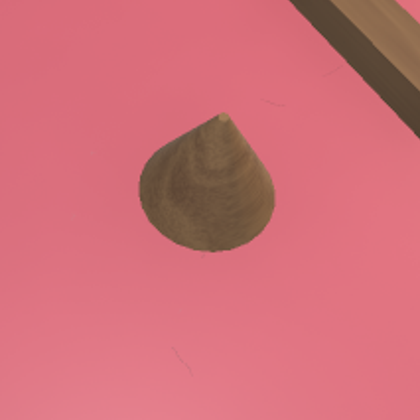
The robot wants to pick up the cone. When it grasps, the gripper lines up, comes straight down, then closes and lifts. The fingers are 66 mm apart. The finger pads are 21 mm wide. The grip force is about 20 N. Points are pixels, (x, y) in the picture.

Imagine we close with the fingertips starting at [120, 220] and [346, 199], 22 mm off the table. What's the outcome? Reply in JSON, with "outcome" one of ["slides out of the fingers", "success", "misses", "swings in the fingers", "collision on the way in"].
{"outcome": "slides out of the fingers"}
